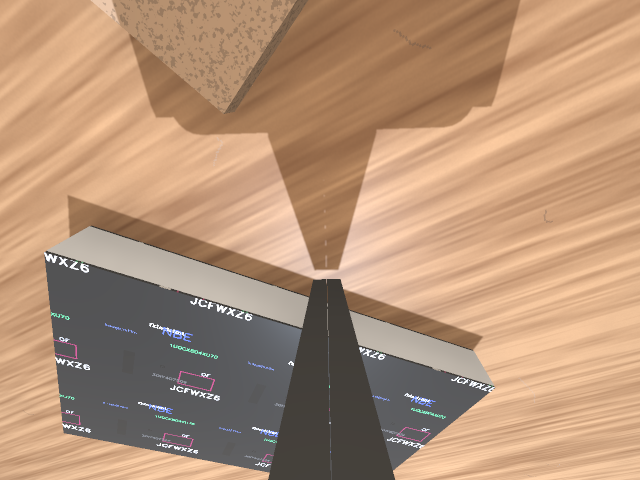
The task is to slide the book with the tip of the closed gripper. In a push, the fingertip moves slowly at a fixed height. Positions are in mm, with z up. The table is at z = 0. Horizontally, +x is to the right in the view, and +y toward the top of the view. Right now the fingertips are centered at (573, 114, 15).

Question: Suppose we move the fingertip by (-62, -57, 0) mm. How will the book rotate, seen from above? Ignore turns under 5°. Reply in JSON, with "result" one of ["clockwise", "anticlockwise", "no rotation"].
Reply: {"result": "anticlockwise"}

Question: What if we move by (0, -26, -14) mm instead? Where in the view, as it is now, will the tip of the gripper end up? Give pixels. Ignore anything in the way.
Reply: (326, 312)

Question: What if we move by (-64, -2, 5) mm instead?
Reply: (176, 302)
